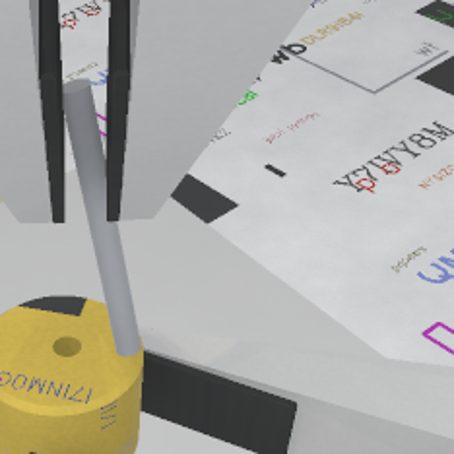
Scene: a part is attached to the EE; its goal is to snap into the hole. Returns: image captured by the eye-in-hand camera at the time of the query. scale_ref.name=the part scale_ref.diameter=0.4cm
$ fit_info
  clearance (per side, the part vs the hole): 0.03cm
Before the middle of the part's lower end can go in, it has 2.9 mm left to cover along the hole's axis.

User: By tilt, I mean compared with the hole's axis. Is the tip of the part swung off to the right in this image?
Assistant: Yes.

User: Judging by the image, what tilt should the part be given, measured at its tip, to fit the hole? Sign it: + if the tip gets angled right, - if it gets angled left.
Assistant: -11°

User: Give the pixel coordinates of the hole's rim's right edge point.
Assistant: (81, 346)

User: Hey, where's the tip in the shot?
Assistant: (128, 348)

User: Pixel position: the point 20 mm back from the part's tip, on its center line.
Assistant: (105, 237)

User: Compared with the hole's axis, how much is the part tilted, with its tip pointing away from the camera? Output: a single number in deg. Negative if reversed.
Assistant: -8

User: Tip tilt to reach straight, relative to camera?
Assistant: 8° away from the camera.

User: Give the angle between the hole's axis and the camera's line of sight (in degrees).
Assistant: 45°

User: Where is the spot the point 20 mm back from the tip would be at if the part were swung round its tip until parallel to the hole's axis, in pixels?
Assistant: (133, 245)

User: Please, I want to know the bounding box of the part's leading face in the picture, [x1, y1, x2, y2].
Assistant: [116, 340, 141, 356]

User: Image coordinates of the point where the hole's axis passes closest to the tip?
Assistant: (66, 333)

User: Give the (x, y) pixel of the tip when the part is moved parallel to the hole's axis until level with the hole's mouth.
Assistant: (128, 361)

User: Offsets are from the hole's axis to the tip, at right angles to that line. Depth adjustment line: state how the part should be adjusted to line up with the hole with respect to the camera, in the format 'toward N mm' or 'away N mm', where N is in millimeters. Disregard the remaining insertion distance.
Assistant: away 3.5 mm

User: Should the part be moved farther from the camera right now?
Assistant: Yes

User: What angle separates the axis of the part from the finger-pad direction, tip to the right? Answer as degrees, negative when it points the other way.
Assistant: 11

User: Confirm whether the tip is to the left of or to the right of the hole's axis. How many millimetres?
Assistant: right, 9.8 mm

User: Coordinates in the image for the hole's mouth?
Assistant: (67, 346)

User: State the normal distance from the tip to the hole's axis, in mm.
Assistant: 10.4 mm
